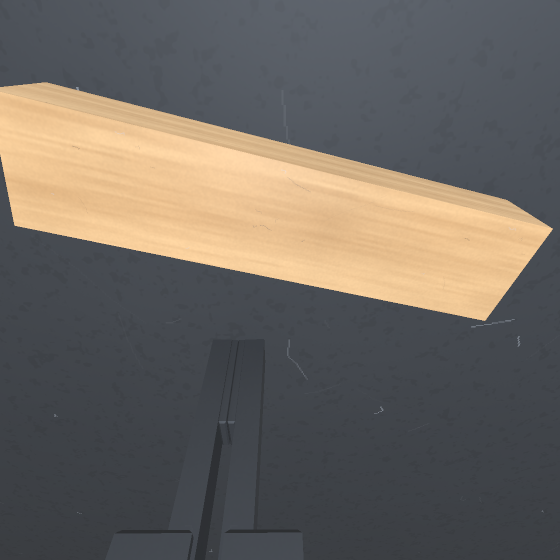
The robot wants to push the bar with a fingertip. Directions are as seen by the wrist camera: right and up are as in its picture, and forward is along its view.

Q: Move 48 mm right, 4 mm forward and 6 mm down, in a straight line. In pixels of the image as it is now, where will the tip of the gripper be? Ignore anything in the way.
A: (359, 362)

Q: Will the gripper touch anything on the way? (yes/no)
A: no

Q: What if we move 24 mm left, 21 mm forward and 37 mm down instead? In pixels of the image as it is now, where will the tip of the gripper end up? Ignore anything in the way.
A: (192, 421)

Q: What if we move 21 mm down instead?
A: (239, 404)
